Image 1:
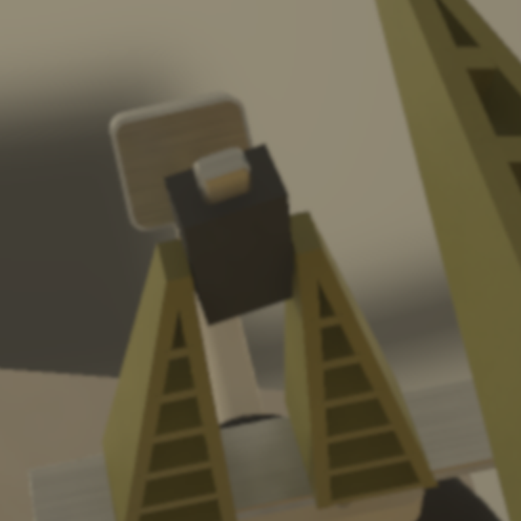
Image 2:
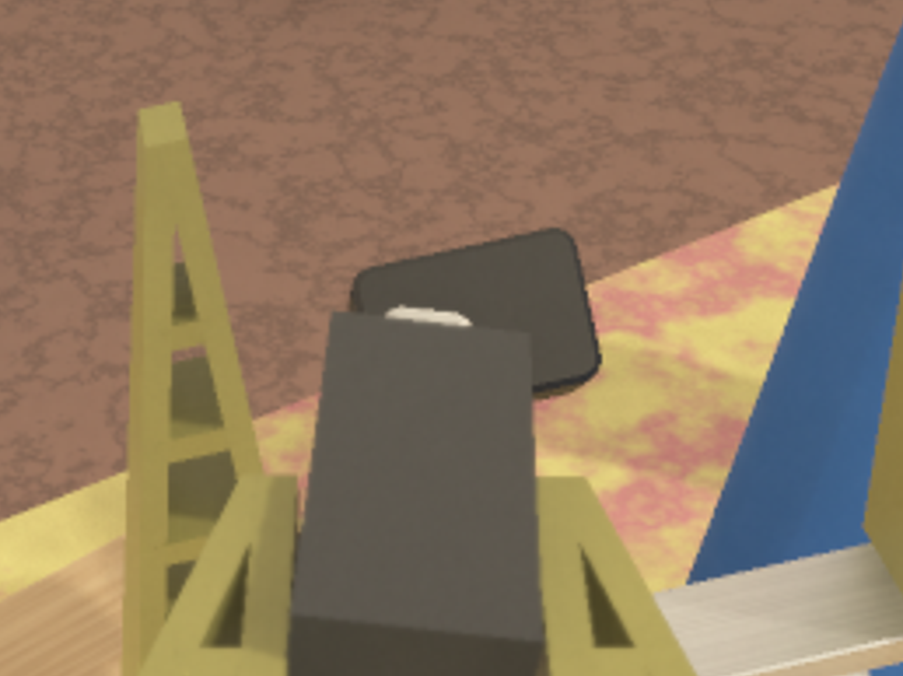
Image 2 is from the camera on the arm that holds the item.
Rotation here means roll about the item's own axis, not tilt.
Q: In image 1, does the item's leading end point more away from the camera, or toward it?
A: toward
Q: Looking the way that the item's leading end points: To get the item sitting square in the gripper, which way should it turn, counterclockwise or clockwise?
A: counterclockwise
